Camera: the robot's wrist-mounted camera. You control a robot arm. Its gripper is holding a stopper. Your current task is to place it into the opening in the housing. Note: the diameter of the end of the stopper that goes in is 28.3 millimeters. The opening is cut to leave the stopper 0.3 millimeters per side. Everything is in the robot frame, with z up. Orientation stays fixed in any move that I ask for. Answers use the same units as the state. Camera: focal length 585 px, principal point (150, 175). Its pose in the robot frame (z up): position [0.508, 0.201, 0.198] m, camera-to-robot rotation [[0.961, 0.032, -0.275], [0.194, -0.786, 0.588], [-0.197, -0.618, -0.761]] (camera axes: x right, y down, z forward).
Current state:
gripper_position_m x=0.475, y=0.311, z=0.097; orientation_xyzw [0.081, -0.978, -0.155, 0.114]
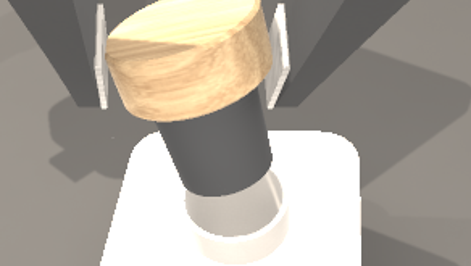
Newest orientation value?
[0.081, -0.978, -0.155, 0.114]
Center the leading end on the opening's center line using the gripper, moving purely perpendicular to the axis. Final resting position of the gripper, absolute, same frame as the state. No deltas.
x=0.476, y=0.309, z=0.097
